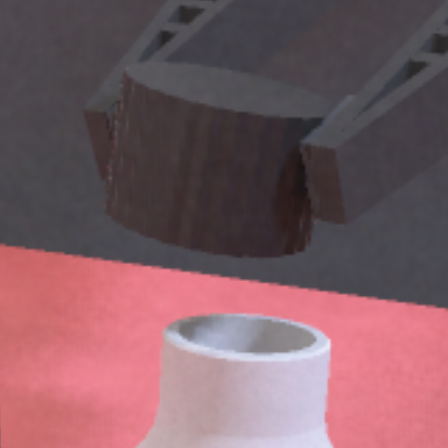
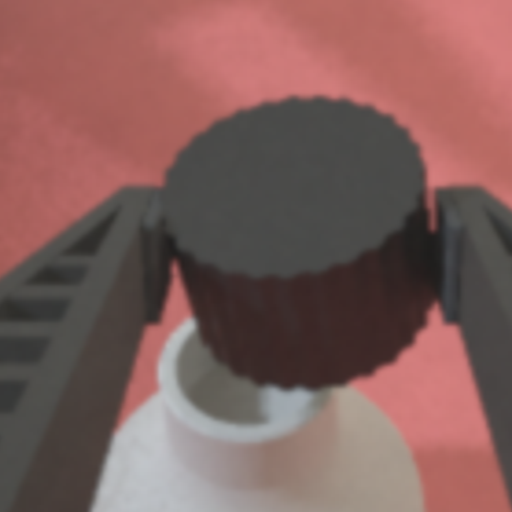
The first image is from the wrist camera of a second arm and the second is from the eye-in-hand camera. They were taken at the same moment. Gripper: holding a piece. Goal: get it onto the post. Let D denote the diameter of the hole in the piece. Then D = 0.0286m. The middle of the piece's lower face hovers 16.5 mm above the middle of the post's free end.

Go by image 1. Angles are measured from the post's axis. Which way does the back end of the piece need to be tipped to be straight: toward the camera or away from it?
The back end needs to be tipped away from the camera.
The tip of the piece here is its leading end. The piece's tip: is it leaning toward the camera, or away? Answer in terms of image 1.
away
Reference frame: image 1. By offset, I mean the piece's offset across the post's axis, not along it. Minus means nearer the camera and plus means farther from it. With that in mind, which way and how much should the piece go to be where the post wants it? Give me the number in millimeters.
-5.8 mm
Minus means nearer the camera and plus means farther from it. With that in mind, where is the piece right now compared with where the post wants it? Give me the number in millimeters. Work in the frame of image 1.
+5.8 mm
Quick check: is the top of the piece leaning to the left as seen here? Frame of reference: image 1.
No.
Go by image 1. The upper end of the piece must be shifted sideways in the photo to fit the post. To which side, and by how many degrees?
Left, 7°
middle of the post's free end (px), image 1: (247, 334)
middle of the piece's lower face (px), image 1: (207, 222)
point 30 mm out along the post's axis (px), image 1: (259, 147)
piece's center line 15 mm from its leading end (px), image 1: (223, 131)
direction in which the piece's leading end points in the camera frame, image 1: [-0.19, 0.91, 0.36]
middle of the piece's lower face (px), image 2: (314, 294)
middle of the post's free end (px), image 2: (249, 364)
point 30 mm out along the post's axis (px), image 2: (241, 220)
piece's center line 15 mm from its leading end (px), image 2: (298, 217)
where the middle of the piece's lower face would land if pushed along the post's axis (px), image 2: (313, 368)
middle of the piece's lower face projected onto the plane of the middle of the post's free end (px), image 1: (201, 322)
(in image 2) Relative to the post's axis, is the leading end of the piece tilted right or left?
right
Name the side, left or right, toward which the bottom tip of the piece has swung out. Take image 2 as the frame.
right
